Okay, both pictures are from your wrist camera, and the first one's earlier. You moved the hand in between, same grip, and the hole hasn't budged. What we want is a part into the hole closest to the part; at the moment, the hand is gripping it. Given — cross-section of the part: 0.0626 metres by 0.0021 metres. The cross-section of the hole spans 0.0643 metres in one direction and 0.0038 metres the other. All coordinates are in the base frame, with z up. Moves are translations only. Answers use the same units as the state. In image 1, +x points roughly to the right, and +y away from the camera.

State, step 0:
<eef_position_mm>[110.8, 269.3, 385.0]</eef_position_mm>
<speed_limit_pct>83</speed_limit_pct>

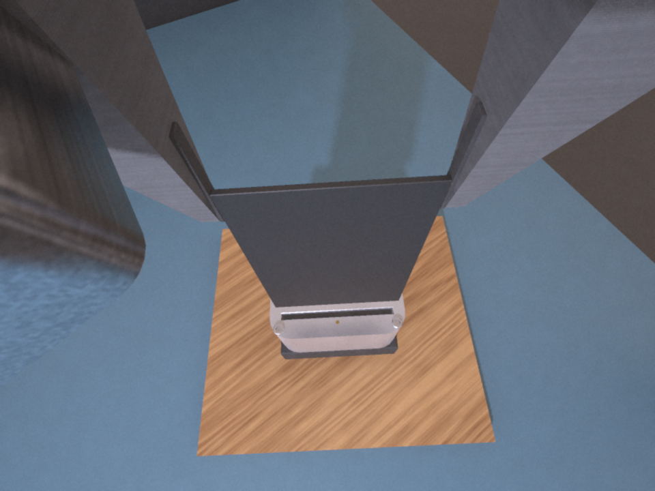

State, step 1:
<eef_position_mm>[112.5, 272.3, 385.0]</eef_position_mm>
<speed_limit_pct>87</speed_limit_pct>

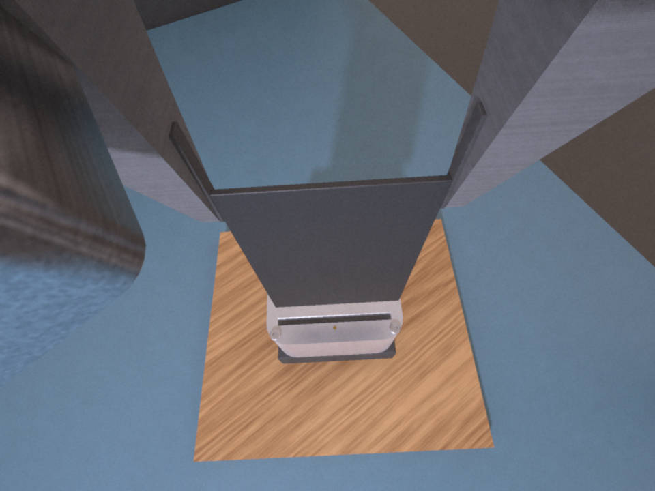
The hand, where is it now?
[112.5, 272.3, 385.0]
